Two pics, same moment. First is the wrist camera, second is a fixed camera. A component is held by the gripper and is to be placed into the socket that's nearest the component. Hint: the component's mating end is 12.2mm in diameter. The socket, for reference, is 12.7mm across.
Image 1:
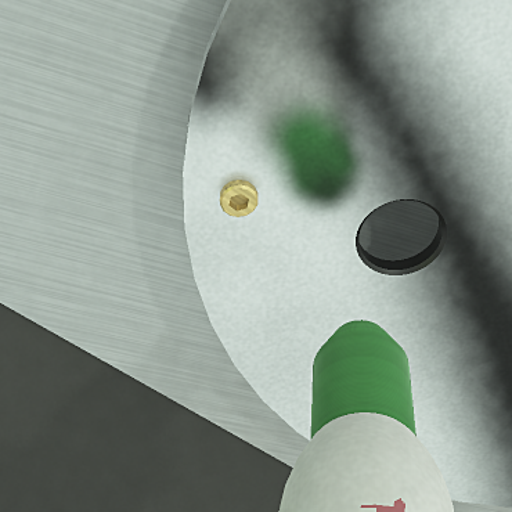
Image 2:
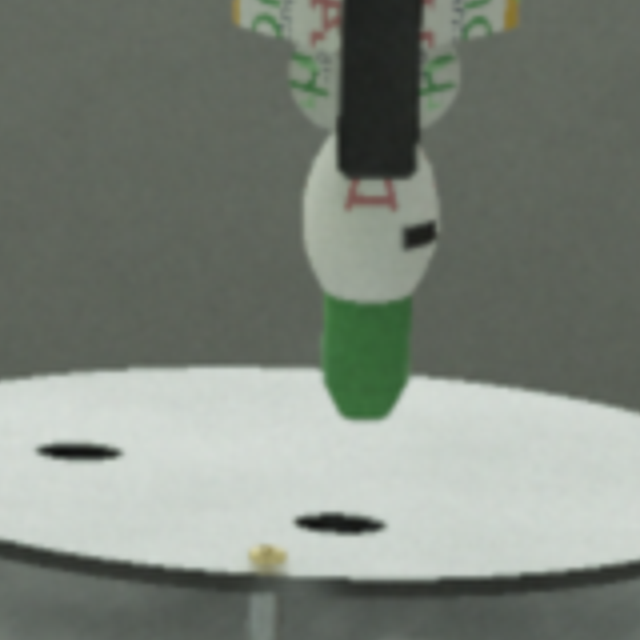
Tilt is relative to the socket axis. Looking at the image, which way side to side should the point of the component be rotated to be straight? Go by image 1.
Left

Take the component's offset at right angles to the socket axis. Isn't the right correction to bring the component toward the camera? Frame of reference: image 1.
Yes

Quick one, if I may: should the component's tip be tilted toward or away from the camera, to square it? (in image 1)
Toward

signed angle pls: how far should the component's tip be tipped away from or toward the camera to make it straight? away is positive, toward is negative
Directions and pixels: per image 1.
-2.5°

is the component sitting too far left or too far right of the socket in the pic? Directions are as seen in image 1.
too far left

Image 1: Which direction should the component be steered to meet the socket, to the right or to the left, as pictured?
It should be steered to the right.

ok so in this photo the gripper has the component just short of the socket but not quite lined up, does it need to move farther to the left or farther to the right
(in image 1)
farther to the right
